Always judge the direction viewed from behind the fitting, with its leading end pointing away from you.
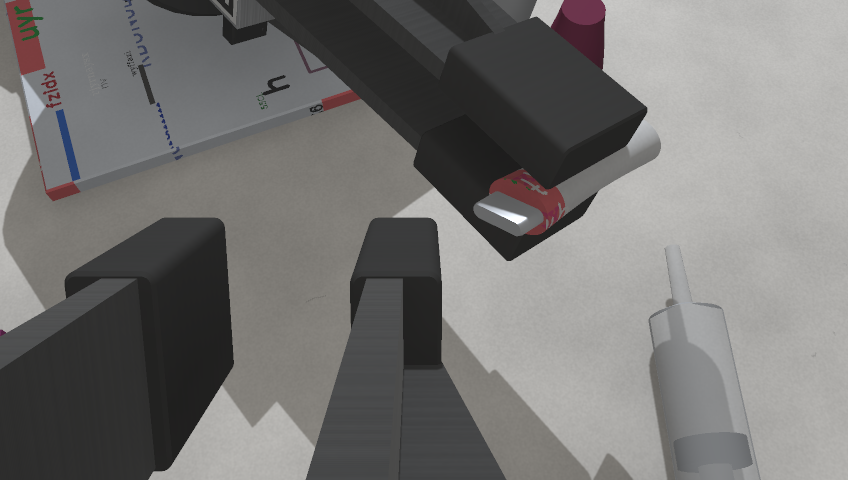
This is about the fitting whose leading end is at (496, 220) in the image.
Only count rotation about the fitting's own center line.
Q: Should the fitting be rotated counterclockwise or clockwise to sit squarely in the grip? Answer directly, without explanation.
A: counterclockwise
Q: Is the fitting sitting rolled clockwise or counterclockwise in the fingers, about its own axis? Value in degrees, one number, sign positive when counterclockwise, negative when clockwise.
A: -24.7
